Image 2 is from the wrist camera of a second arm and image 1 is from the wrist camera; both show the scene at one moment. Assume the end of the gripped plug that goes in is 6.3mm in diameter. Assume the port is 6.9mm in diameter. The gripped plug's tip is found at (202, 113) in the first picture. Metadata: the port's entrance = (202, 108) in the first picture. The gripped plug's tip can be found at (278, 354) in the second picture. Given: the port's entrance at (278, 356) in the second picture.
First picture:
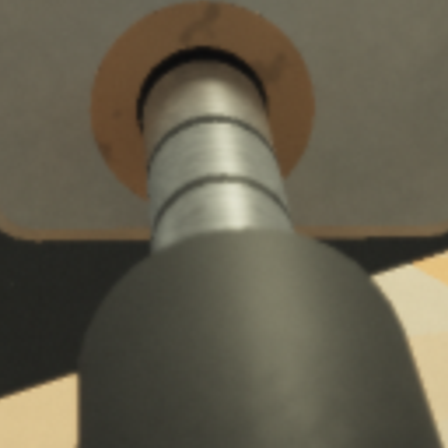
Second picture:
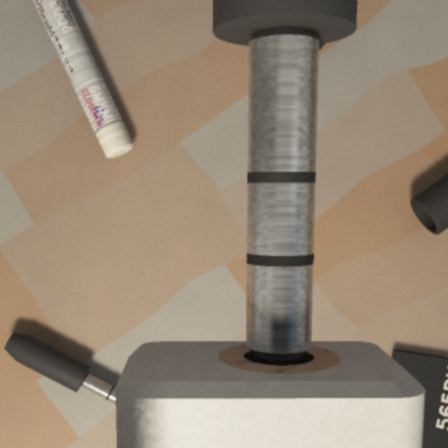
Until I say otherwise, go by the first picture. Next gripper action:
It's lined up and straight, so push it straight in.
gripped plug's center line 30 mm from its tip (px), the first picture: (244, 384)
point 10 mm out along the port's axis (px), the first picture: (213, 180)
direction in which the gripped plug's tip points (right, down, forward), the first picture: [0.01, -0.25, 0.97]
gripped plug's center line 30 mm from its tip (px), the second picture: (283, 32)
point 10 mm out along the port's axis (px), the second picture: (280, 254)
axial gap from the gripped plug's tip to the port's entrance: 0.1 mm
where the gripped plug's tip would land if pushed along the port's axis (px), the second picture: (278, 356)
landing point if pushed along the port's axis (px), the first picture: (202, 112)
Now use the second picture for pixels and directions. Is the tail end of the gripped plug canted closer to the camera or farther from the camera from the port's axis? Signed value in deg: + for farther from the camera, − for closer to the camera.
0
